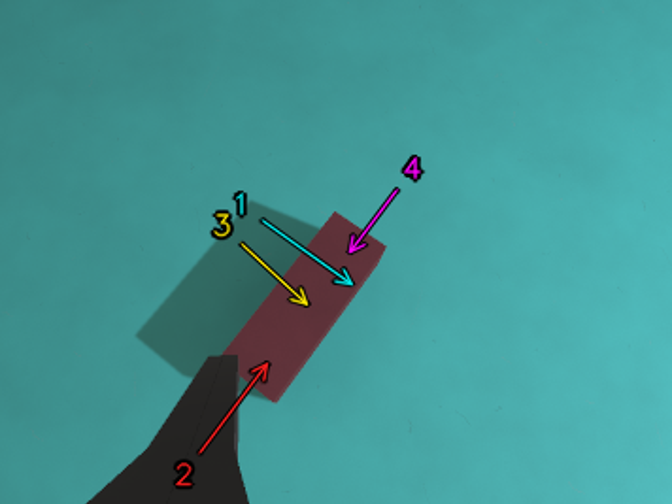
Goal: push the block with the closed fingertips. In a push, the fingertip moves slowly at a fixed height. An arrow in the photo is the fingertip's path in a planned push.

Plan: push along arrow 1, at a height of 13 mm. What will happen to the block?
It slides, and turns clockwise by about 50° (seen from above).
